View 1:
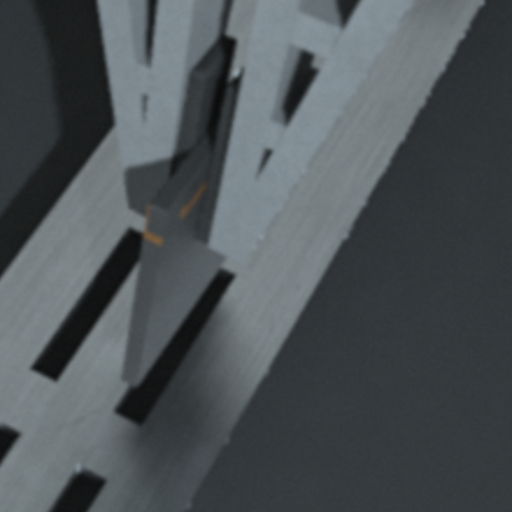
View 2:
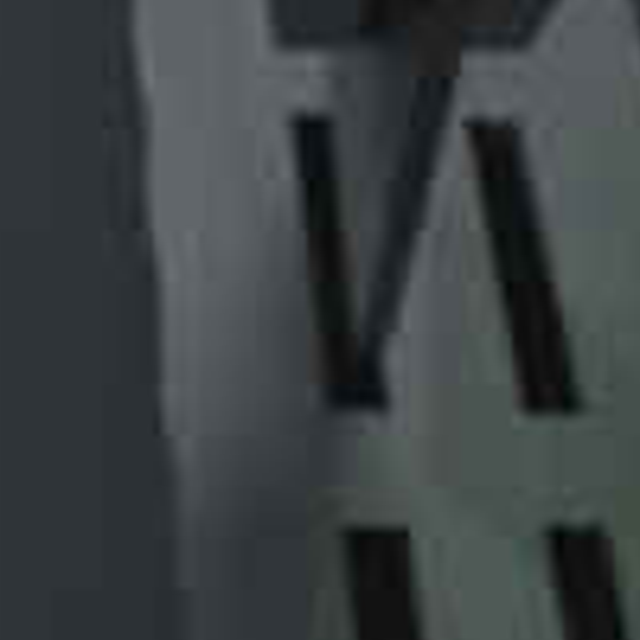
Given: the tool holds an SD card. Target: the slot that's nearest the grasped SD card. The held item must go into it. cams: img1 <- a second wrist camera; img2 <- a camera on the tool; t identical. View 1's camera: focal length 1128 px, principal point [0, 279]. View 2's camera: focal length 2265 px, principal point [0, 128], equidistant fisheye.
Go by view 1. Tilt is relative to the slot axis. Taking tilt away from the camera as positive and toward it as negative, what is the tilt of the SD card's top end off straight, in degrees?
+5°

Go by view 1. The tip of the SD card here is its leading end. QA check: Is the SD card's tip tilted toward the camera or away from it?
The tip is tilted 5° toward the camera.

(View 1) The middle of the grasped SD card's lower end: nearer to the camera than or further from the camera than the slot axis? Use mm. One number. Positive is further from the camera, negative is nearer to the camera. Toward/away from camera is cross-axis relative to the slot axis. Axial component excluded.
-0.2

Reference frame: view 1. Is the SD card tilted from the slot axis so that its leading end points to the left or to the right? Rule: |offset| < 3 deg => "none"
left

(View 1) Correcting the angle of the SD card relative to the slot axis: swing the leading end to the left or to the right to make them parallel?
right
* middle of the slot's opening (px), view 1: [176, 341]
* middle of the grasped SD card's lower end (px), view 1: [175, 317]
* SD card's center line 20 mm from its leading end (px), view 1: [198, 212]
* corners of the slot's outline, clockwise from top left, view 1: [209, 262], [237, 274], [141, 426], [112, 411]
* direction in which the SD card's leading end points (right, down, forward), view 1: [0.00, 0.61, 0.79]
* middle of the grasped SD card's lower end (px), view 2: [355, 185]
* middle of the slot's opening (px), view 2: [338, 254]
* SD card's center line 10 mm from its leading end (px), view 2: [375, 86]
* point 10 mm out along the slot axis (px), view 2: [363, 148]
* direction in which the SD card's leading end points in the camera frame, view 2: [0.00, 0.61, 0.79]
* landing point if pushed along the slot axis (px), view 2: [339, 250]
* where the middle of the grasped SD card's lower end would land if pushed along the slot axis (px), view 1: [174, 342]

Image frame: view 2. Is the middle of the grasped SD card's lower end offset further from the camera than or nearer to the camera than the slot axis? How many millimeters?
further, 0.3 mm

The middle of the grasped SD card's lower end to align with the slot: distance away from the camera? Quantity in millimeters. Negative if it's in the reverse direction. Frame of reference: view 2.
-0.3
